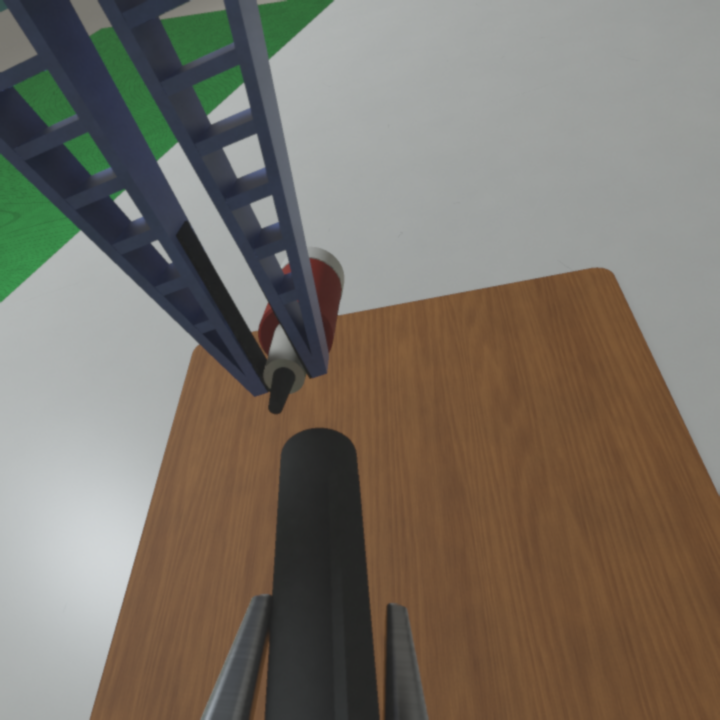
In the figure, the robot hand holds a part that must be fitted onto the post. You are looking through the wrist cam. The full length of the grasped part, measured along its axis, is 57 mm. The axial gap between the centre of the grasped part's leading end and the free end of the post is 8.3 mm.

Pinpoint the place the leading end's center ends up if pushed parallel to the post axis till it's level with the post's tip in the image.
(323, 426)
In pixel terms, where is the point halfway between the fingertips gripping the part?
(329, 609)
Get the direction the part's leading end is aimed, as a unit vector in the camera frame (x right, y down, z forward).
[-0.07, -0.55, 0.84]
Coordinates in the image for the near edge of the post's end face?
(276, 402)
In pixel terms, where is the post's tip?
(275, 408)
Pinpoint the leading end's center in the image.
(318, 456)
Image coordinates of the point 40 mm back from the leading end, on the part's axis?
(321, 685)
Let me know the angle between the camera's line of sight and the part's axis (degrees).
41 degrees
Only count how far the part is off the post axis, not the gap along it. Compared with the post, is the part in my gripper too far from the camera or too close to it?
It's too far from the camera.
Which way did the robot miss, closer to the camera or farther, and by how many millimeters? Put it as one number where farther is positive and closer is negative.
+1.7 mm
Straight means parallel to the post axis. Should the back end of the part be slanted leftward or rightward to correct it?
It should be slanted leftward.
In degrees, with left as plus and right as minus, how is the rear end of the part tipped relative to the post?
-7°
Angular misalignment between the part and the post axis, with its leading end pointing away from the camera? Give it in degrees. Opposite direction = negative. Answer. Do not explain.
-1
